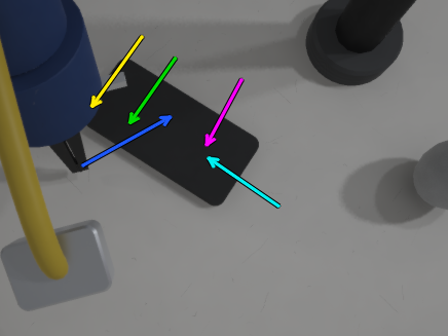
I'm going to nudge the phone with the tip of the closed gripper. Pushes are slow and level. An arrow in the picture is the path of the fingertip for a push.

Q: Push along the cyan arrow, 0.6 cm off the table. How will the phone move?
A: It slides along with almost no turn.
